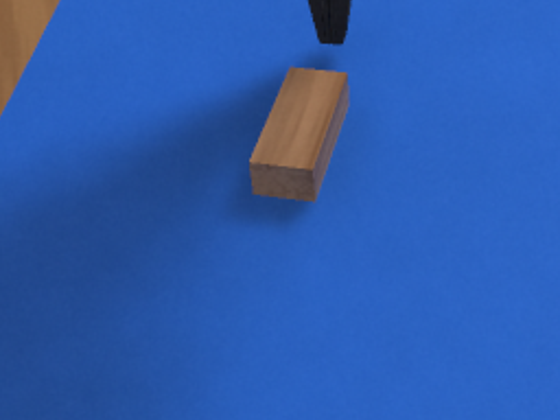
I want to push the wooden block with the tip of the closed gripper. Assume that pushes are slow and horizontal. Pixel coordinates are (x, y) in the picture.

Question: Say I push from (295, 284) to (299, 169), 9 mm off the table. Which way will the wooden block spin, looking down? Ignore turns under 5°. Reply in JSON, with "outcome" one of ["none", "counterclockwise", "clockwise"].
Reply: {"outcome": "none"}

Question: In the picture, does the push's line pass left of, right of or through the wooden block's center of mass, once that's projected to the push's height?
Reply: Through it

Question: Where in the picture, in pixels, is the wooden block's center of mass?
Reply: (302, 131)

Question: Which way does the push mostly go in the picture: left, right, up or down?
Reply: up
